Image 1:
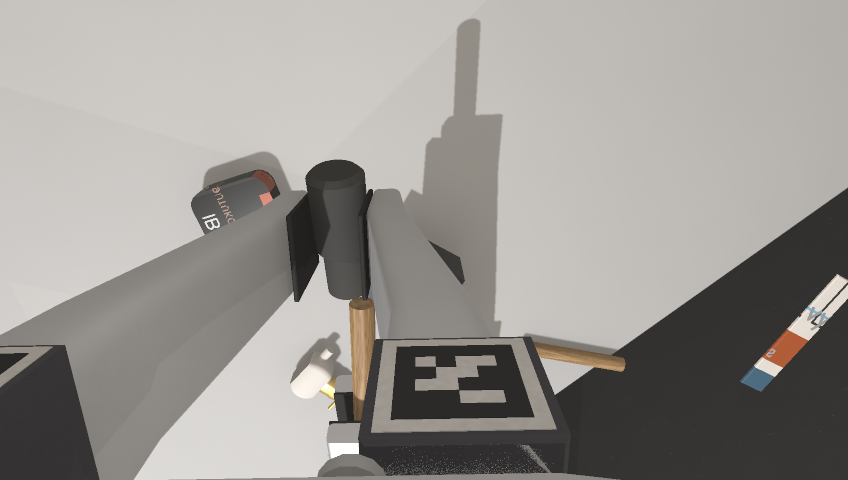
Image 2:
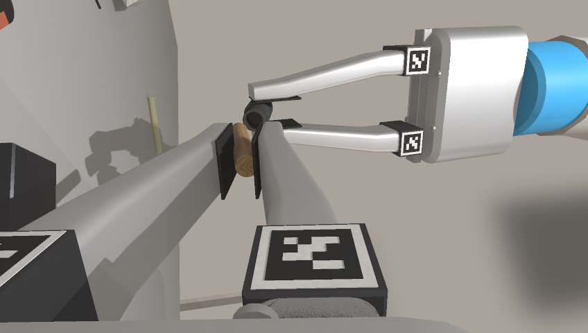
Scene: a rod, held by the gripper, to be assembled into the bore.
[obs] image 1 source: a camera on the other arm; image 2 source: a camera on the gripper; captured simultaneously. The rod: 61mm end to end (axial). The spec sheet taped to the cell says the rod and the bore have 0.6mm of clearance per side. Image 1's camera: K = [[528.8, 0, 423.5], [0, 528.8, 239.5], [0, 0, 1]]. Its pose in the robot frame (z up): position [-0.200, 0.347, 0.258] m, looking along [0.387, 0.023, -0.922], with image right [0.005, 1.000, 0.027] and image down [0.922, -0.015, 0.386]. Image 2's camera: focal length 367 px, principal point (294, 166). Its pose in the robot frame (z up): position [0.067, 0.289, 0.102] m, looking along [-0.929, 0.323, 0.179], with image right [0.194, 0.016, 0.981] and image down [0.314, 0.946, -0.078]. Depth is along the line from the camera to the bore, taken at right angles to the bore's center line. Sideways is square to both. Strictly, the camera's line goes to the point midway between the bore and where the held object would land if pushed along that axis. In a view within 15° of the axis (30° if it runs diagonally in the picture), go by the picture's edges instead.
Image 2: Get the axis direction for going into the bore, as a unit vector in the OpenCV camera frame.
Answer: [0.02, -0.34, 0.94]

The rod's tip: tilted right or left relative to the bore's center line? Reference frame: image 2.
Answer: left

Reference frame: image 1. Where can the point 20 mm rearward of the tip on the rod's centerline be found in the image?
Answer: (363, 355)

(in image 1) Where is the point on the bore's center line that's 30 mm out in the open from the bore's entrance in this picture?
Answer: (357, 357)

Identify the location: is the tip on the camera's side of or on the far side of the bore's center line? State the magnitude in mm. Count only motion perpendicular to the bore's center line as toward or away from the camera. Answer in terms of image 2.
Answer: 5.5 mm to the far side

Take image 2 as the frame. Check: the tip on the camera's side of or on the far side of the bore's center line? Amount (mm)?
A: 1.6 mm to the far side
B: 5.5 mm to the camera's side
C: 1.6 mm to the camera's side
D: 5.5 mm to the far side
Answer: D

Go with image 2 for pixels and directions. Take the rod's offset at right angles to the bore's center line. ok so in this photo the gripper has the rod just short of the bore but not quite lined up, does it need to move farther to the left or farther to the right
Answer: farther to the right

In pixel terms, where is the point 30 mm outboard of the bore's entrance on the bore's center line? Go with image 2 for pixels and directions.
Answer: (246, 134)

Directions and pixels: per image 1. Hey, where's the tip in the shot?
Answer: (361, 303)

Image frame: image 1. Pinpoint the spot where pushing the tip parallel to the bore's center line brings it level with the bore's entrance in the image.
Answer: (358, 273)

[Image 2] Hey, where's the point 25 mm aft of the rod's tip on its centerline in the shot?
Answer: (241, 142)

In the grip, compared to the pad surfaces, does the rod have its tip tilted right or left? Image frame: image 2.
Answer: left

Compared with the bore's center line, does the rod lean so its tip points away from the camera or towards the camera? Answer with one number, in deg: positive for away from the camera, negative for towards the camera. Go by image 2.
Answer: 8

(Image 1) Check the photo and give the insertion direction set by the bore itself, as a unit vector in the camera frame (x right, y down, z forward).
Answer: [-0.01, -0.82, -0.57]

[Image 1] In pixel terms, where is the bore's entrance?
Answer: (349, 287)

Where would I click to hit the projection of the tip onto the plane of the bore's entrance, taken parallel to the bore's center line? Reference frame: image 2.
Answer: (242, 125)

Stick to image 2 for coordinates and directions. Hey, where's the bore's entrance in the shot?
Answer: (253, 120)

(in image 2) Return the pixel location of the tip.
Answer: (238, 130)
